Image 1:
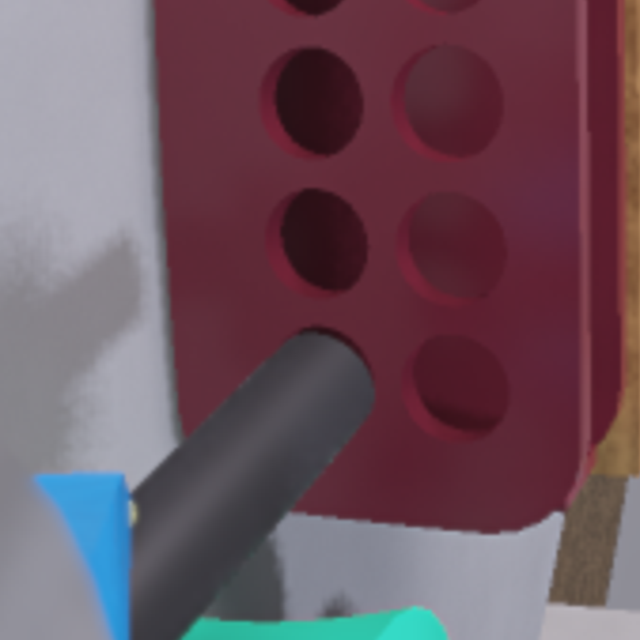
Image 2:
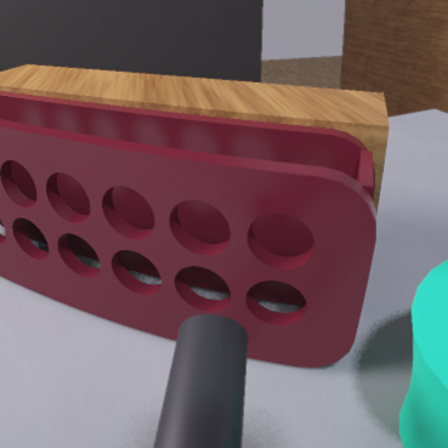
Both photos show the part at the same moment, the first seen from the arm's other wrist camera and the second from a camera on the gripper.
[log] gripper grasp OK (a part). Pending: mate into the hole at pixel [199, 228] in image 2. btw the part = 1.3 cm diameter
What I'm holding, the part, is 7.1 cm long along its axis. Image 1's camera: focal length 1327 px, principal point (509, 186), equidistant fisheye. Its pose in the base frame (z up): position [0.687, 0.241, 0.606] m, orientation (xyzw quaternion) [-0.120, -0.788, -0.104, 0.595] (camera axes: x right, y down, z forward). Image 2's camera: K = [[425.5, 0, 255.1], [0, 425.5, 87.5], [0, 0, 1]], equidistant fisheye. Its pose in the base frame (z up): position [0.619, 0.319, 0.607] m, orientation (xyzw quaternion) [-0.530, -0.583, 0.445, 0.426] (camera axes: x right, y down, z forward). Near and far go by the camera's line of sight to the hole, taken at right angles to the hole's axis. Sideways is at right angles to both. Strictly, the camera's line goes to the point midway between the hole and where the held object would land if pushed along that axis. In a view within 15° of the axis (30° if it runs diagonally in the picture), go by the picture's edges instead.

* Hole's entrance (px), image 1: (450, 249)
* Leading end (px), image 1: (323, 383)
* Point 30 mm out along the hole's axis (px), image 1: (362, 302)
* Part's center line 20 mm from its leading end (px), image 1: (239, 473)
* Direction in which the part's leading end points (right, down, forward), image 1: [0.33, -0.36, 0.88]
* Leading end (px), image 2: (213, 336)
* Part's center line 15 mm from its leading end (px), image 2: (204, 402)
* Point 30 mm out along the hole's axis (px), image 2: (138, 312)
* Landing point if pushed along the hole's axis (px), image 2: (246, 264)
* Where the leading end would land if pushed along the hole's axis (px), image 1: (395, 331)
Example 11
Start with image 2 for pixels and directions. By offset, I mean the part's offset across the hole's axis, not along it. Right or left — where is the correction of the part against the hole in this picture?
Left
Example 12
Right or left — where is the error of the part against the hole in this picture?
Right
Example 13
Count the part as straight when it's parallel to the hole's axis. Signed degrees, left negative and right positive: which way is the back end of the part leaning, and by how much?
+13°
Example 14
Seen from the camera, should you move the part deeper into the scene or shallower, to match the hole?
Shallower
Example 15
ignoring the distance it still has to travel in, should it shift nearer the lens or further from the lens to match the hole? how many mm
nearer the lens, 2.6 mm
